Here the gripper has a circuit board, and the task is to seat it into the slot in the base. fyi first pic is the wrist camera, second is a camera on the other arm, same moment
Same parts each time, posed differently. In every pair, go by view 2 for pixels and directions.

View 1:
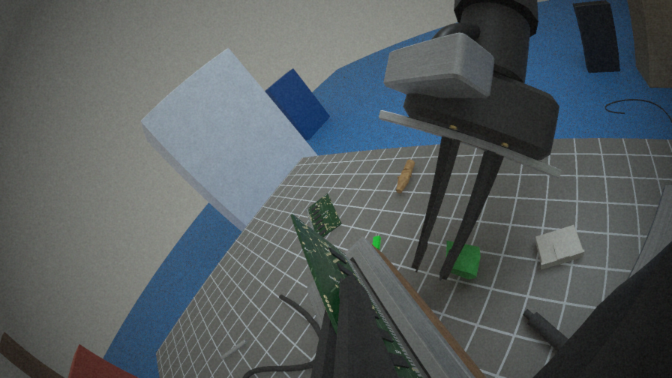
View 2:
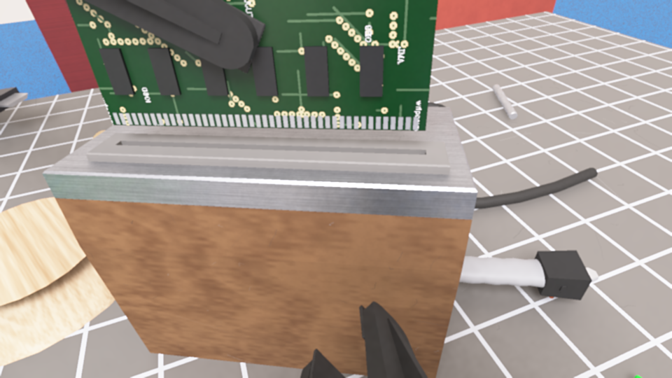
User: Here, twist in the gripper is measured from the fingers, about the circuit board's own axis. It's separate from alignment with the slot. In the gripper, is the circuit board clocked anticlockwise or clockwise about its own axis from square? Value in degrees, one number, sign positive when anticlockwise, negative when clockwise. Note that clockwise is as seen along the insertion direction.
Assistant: 0
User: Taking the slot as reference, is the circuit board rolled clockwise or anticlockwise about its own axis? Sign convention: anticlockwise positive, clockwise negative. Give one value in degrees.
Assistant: 0
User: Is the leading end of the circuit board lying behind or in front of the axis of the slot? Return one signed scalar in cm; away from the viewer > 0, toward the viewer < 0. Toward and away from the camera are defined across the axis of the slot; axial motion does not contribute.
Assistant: 0.1
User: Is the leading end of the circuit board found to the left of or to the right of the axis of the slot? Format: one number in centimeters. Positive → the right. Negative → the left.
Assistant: 0.0
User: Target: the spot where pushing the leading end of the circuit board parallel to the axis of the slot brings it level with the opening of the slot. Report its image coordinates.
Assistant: [264, 146]
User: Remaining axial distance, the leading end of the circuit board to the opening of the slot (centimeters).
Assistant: 0.6 cm

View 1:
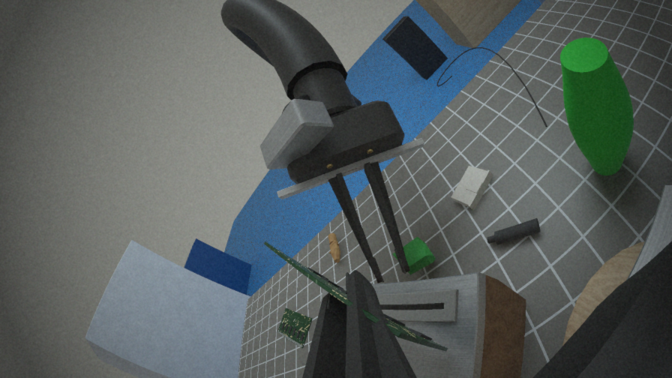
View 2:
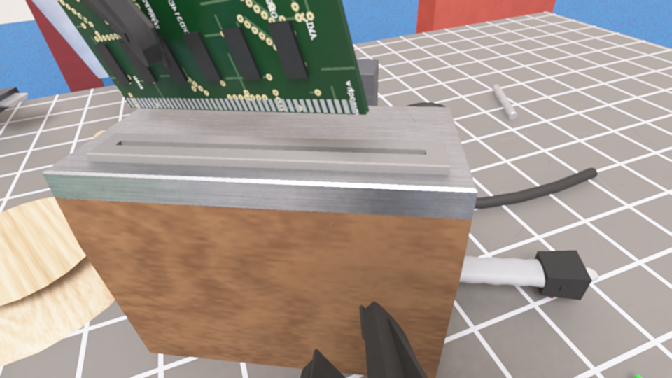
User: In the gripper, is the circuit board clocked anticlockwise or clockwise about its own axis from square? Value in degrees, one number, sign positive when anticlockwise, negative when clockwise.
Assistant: 23
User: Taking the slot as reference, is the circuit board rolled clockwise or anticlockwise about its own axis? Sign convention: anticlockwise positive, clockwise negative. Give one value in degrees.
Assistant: -22
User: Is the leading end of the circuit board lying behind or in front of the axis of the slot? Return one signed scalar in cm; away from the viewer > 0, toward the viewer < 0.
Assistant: 0.6
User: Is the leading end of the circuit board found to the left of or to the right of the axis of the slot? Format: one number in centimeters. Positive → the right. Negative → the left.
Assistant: -0.9
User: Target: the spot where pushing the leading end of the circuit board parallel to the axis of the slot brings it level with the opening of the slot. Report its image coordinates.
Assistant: [231, 143]
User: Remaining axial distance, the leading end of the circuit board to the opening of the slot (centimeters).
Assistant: 1.1 cm
